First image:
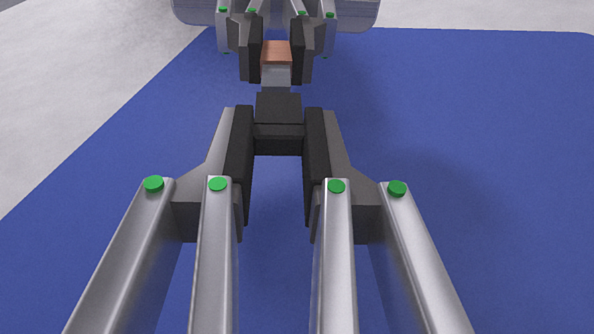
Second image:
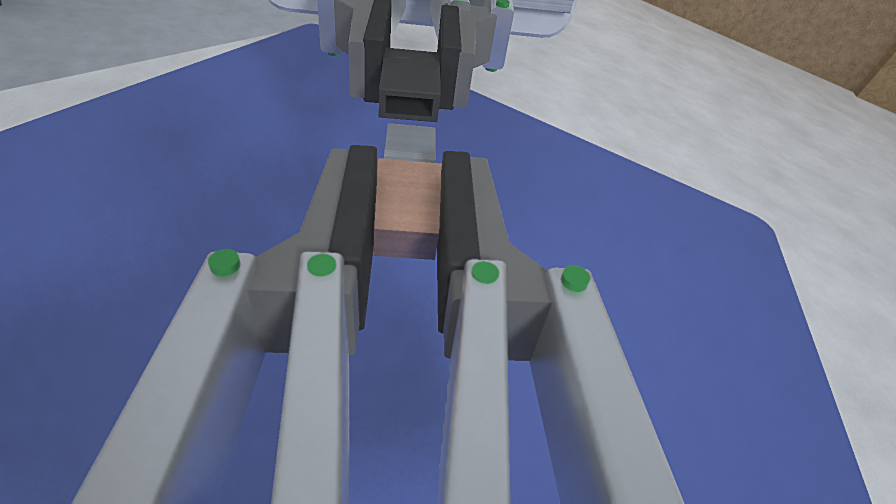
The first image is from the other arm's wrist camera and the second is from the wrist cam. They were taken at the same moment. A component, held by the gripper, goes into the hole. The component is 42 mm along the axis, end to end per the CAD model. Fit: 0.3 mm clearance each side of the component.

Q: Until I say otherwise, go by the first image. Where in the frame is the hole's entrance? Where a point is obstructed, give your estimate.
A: (278, 101)

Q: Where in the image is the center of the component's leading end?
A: (276, 91)

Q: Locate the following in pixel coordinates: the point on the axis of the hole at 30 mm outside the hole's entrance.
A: (278, 65)

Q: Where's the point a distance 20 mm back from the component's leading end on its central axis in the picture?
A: (276, 68)

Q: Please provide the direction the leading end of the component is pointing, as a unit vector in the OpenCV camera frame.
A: [0.03, 0.68, -0.73]

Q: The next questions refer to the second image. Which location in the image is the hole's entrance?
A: (409, 106)

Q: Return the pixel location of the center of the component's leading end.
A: (411, 132)

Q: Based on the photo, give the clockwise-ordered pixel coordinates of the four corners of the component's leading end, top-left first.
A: (389, 123), (434, 127), (432, 142), (388, 138)

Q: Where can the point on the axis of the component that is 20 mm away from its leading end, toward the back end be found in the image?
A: (408, 178)

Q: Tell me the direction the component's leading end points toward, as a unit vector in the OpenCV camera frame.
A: [-0.02, -0.70, 0.72]

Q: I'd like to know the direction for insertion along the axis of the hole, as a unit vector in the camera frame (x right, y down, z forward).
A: [-0.02, -0.70, 0.72]

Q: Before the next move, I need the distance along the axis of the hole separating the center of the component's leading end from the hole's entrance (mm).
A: 10.7

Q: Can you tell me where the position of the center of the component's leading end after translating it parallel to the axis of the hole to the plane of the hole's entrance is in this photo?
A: (412, 112)

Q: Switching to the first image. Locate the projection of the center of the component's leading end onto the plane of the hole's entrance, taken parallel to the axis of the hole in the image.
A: (275, 105)

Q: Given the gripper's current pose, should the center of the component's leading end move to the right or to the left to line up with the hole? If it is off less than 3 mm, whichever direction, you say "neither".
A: neither

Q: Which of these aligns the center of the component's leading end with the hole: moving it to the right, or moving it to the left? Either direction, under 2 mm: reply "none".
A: none

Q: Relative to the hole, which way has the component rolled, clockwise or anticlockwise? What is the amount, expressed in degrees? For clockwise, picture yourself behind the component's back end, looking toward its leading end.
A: 1 deg clockwise

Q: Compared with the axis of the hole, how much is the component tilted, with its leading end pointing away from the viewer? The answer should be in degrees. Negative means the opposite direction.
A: 0

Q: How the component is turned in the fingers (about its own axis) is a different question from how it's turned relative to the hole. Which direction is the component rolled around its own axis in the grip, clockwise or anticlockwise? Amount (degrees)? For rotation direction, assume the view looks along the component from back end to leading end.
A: 2 deg clockwise

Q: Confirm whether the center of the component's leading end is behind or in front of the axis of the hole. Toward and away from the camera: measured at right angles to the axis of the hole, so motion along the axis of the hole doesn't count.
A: behind

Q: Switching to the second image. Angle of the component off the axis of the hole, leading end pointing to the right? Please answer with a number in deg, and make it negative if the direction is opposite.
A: 0

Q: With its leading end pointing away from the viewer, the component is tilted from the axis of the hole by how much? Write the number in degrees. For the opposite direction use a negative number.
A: 0
